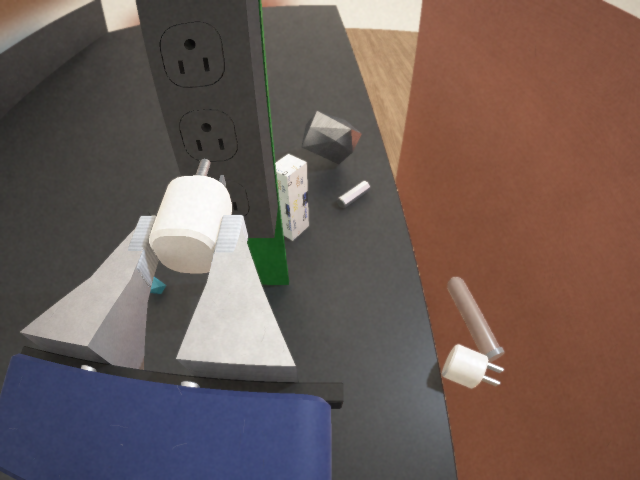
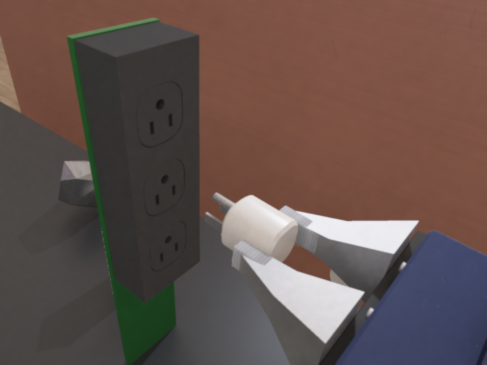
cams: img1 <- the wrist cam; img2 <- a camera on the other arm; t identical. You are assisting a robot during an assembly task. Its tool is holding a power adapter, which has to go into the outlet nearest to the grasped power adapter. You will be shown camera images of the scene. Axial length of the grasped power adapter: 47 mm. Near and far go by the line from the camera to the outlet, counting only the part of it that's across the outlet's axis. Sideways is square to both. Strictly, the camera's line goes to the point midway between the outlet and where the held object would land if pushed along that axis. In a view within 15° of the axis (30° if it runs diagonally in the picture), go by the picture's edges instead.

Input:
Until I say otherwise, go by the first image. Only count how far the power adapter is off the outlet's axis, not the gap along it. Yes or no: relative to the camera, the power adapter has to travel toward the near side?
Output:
No

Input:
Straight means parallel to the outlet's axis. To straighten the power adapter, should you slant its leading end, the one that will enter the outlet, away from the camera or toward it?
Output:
away

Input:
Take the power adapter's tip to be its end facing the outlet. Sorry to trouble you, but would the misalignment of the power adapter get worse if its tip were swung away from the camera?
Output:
No

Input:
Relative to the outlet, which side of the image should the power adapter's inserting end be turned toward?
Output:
Right

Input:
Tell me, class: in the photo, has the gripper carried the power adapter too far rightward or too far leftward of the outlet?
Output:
It has carried it too far rightward.

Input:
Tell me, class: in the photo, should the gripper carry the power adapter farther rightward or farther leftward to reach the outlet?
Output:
It should carry it farther leftward.
